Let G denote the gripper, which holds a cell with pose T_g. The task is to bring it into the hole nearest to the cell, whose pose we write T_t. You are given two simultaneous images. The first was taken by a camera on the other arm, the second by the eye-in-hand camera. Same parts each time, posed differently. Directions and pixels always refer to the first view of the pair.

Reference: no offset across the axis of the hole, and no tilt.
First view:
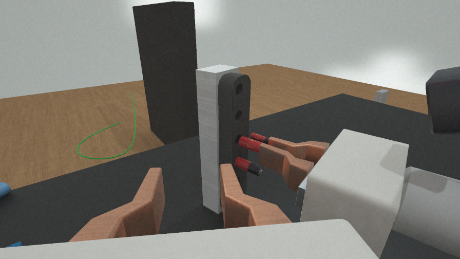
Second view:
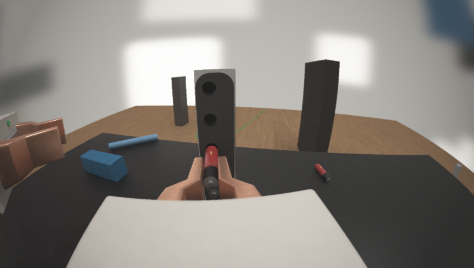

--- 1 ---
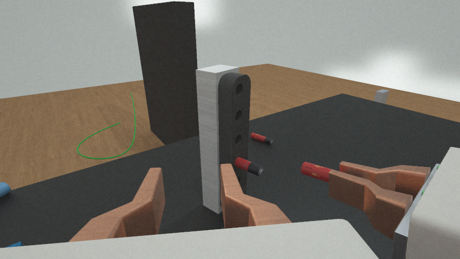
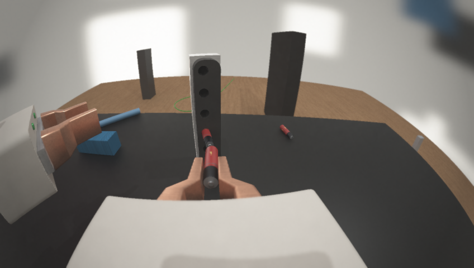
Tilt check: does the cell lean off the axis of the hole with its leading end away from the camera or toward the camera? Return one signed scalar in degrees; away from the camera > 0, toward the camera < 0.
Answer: 16

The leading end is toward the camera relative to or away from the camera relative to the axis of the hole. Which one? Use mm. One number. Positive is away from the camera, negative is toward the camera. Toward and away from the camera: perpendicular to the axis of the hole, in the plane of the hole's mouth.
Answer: -3
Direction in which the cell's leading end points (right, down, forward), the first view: [-0.65, -0.15, 0.75]

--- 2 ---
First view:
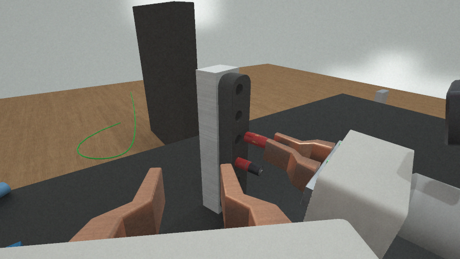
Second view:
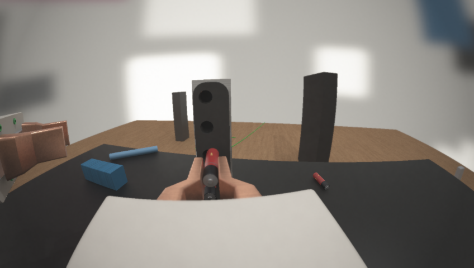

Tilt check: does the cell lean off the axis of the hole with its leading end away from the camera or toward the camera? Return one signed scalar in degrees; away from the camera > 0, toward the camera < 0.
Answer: 1

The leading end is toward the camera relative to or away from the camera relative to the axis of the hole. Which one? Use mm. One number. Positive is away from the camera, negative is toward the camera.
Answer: 1
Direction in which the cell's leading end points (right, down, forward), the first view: [-0.79, -0.27, 0.56]
